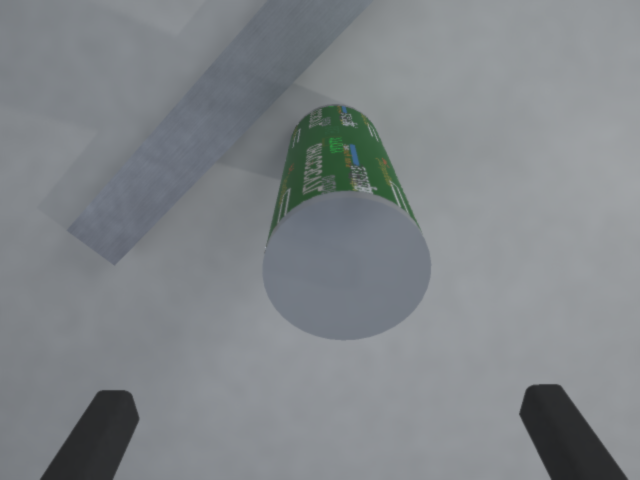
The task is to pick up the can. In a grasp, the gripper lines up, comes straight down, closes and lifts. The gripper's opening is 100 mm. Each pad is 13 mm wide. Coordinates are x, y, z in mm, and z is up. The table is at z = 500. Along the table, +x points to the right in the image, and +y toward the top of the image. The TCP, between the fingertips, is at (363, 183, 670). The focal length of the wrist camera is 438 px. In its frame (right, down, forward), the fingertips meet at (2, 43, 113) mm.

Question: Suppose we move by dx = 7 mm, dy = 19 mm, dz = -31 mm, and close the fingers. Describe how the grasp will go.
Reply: The fingers miss it, and close on air.

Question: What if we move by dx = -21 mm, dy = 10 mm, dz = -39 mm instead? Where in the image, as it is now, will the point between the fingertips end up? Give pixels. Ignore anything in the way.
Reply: (263, 285)

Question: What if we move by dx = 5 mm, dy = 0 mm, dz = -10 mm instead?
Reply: (344, 376)

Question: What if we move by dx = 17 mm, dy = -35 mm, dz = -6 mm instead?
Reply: (380, 469)
